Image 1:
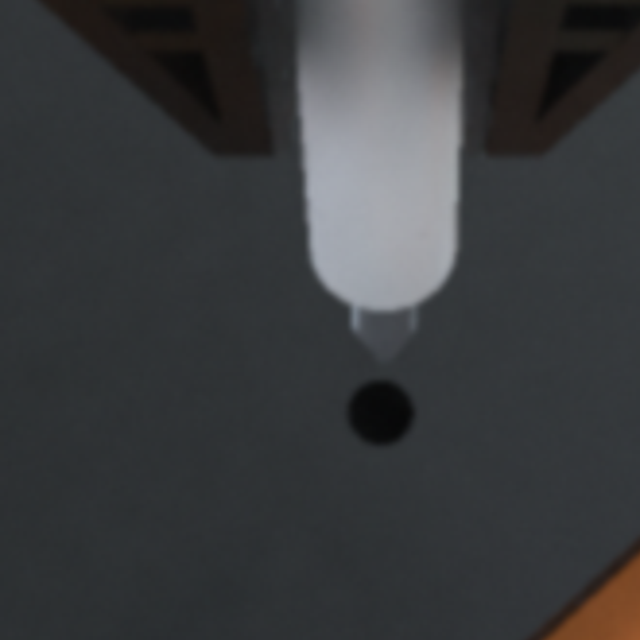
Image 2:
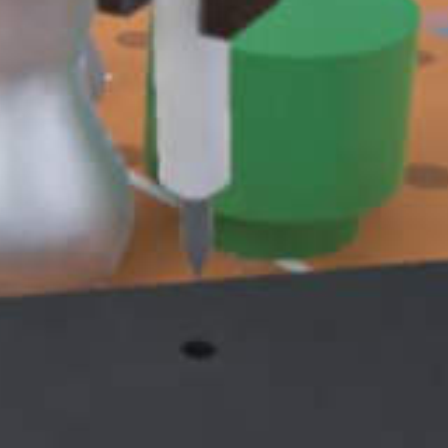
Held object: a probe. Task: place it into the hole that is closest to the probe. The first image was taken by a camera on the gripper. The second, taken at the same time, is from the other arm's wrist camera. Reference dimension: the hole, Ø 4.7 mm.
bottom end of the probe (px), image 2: (197, 277)
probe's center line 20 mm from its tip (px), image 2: (194, 151)
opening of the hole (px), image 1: (380, 412)
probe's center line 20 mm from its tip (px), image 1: (382, 215)
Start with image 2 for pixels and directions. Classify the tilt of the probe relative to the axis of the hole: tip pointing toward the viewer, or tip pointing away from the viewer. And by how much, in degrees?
10° away
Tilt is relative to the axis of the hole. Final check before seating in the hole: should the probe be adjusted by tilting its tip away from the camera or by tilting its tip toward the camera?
It should be adjusted by tilting its tip 10° toward the camera.
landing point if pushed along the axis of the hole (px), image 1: (385, 398)
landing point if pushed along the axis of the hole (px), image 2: (193, 352)
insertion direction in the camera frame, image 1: [0.02, 0.37, 0.93]
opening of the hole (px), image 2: (198, 349)
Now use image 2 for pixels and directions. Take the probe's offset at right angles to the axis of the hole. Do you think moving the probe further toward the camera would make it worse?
Yes
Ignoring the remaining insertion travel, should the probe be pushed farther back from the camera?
Yes.
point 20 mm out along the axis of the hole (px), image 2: (207, 213)
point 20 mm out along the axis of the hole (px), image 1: (380, 342)
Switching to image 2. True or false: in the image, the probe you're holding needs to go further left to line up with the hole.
False
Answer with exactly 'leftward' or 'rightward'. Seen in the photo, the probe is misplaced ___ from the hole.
leftward
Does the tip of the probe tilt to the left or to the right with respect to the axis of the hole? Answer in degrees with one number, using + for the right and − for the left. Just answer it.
+4
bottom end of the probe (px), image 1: (385, 360)
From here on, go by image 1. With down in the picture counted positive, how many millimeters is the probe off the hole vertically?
-1.0 mm
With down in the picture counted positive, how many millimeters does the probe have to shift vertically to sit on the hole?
1.0 mm
